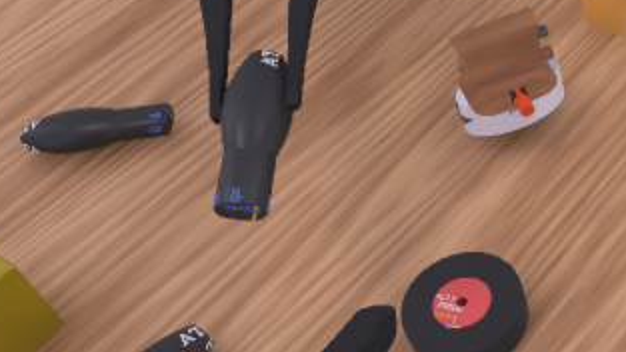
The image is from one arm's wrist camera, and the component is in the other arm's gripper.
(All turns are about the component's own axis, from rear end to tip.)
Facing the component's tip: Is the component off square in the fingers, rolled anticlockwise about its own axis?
No

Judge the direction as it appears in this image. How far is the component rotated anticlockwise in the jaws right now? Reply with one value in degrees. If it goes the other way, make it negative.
-24

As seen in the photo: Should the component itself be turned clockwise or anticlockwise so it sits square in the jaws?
Anticlockwise

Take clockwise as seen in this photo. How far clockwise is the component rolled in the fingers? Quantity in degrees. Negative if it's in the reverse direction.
+24
